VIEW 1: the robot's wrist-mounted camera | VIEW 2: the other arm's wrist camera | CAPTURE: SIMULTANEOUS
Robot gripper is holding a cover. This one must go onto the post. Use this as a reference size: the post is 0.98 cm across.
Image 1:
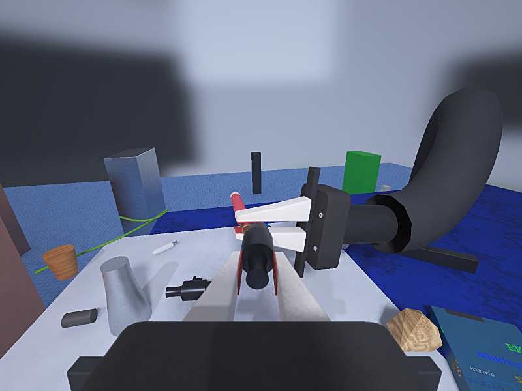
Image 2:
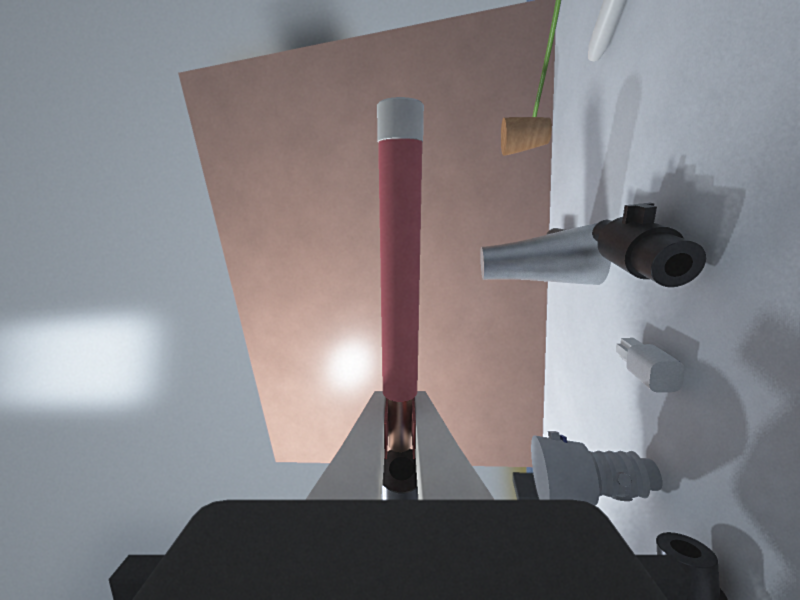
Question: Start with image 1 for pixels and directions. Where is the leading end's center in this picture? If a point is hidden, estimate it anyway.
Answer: [257, 232]
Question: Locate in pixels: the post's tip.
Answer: [247, 230]
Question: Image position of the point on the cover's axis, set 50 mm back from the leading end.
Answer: [257, 263]
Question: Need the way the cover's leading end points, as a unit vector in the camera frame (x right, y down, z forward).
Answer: [-0.01, -0.23, 0.97]
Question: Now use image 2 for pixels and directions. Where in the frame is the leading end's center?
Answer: [401, 468]
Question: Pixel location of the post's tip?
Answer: [399, 445]
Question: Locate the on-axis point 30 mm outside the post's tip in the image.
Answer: [399, 499]
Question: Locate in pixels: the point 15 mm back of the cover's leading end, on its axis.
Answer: [402, 490]
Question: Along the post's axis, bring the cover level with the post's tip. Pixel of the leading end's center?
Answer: [401, 461]
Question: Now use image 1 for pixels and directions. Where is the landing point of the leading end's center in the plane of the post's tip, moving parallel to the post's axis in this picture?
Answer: [257, 231]
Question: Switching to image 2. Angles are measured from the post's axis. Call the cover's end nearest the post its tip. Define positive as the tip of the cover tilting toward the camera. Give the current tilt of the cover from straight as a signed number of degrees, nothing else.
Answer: 11
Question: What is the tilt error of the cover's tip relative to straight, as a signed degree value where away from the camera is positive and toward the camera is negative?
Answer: -11°
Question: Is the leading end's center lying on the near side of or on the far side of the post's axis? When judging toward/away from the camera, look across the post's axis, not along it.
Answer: near side
